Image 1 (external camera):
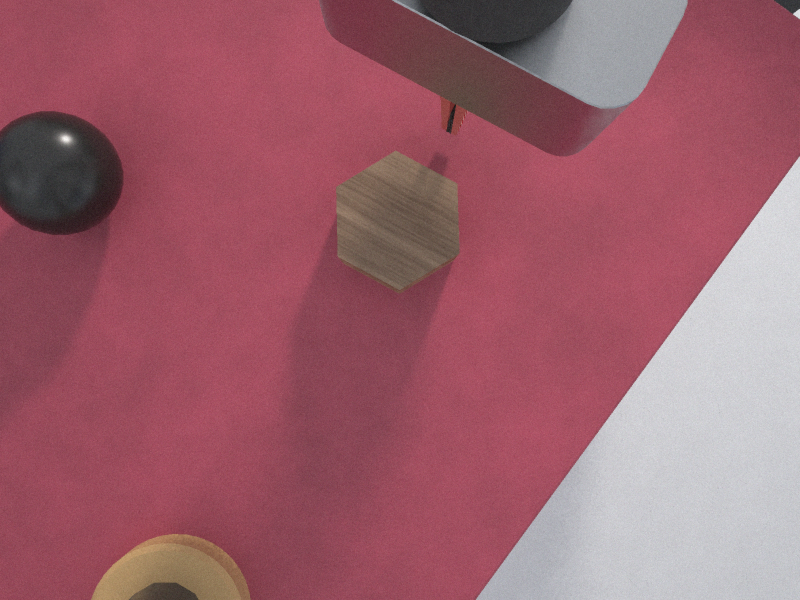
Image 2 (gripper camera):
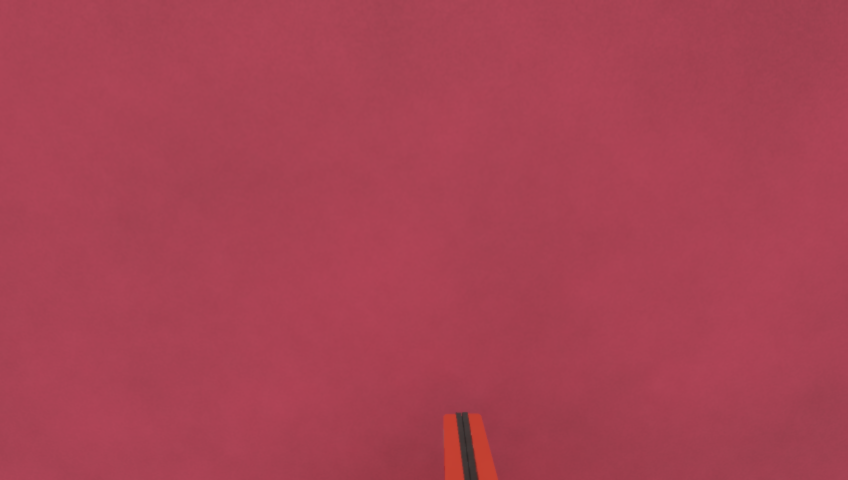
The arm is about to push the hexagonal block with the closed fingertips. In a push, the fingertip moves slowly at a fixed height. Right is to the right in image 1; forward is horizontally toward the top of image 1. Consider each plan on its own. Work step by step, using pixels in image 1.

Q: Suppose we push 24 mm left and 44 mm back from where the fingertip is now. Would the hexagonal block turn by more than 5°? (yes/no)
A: Center of mass: (397, 225)
Path: (451, 127) to (412, 199)
Looking along the push, its line passes 1 mm right of the center of mass.
That leaves almost no lever to turn it.
Answer: no

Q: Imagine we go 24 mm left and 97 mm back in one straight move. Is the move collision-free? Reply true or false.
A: Path of the gripper's tip: (451, 127) to (411, 287)
Height above the table: 9 mm to 9 mm
After 31 mm, a finger hits the hexagonal block at (446, 178).
Answer: false

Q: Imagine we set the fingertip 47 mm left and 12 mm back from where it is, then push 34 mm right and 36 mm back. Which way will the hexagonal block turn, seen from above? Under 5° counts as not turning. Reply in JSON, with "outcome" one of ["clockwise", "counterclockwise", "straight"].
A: Center of mass: (397, 225)
Path: (373, 147) to (429, 206)
Looking along the push, its line passes 23 mm left of the center of mass.
Pushing on the left turns it clockwise.
Answer: {"outcome": "clockwise"}

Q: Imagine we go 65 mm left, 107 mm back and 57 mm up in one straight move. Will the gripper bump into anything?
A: Path of the gripper's tip: (451, 127) to (334, 300)
Height above the table: 9 mm to 65 mm
After 34 mm, a finger hits the hexagonal block at (428, 168).
Answer: Yes.

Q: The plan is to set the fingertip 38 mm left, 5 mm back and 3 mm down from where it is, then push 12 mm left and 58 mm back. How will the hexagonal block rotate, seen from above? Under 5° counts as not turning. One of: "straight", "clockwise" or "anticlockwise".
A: Center of mass: (397, 225)
Path: (389, 137) to (368, 232)
Looking along the push, its line passes 17 mm right of the center of mass.
Pushing on the right turns it counterclockwise.
Answer: anticlockwise

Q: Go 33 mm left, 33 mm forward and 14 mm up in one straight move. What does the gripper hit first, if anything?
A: Path of the gripper's tip: (451, 127) to (397, 64)
Height above the table: 9 mm to 23 mm
Nothing is in the way.
Answer: Nothing

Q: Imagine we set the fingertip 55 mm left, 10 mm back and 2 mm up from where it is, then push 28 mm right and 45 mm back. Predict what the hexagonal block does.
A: Center of mass: (397, 225)
Path: (359, 142) to (405, 216)
Looking along the push, its line passes 7 mm left of the center of mass.
Pushing on the left turns it clockwise.
Answer: It slides, and turns clockwise by about 10° (seen from above).

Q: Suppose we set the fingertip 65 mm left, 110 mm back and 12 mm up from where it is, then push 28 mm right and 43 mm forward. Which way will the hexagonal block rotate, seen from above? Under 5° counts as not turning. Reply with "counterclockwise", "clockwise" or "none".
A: Center of mass: (397, 225)
Path: (342, 309) to (391, 235)
The line of the push goes through the center of mass.
That leaves almost no lever to turn it.
Answer: none
